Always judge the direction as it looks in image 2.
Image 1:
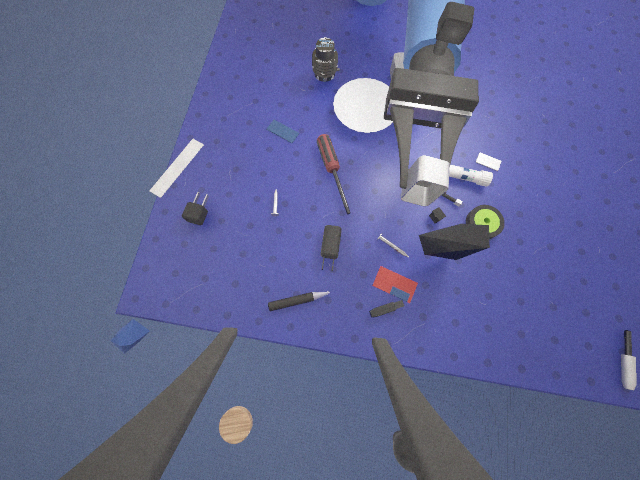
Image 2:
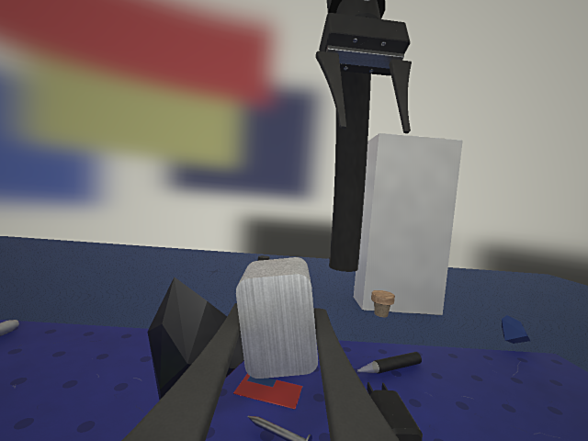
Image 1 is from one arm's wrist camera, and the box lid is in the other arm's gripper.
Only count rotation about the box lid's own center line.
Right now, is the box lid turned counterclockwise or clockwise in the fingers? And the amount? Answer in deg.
10 deg counterclockwise

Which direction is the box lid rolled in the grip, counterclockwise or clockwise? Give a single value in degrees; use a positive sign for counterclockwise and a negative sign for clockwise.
+10
